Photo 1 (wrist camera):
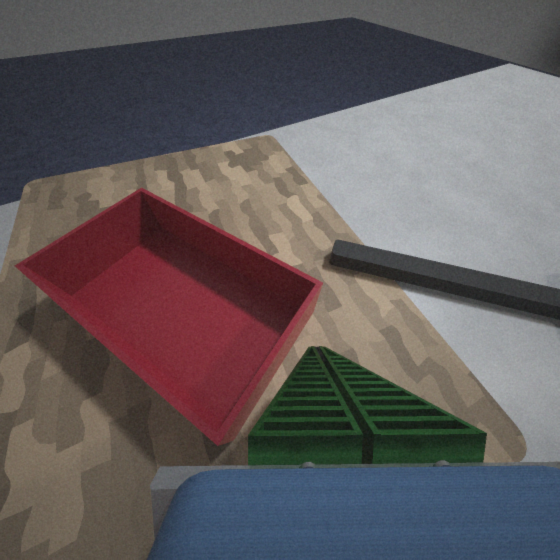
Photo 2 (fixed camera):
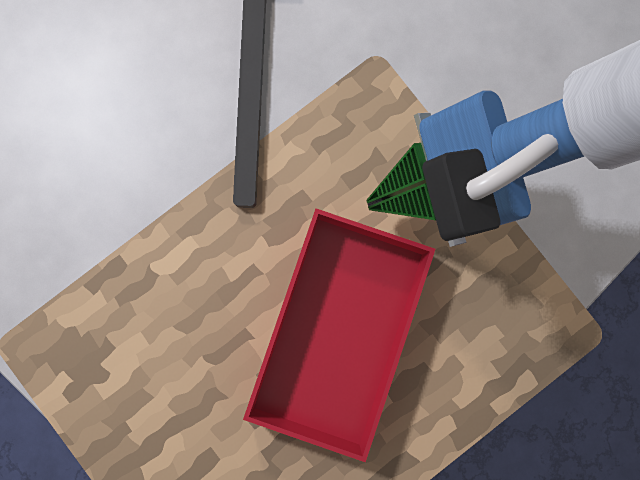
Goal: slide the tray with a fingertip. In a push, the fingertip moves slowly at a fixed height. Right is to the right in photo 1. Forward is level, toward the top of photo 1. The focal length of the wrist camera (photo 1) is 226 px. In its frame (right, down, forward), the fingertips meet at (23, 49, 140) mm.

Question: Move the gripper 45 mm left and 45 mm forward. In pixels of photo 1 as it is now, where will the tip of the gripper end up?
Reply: (249, 294)

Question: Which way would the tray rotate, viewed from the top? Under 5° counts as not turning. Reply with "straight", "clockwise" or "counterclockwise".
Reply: counterclockwise

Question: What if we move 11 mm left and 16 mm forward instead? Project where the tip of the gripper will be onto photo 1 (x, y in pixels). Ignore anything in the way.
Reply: (297, 332)

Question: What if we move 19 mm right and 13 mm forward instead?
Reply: (343, 337)

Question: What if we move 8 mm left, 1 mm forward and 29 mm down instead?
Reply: (299, 366)

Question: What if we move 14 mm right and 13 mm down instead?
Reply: (334, 363)

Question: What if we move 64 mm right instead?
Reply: (418, 359)

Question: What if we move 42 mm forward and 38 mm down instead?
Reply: (305, 319)

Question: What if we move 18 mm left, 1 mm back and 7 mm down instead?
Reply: (286, 362)

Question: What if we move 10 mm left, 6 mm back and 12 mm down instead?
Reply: (298, 373)
